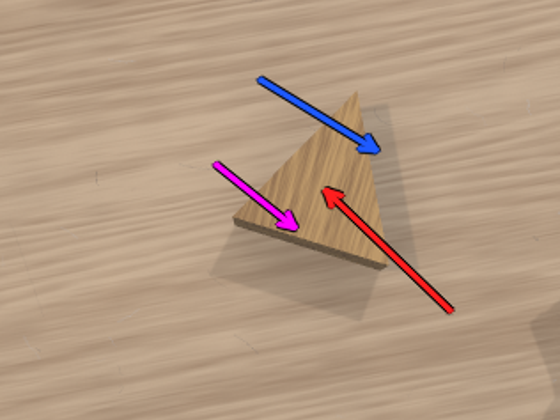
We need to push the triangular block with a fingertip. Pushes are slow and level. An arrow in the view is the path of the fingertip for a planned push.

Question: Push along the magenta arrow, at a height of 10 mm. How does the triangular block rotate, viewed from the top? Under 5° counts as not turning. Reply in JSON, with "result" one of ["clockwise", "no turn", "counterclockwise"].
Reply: {"result": "counterclockwise"}
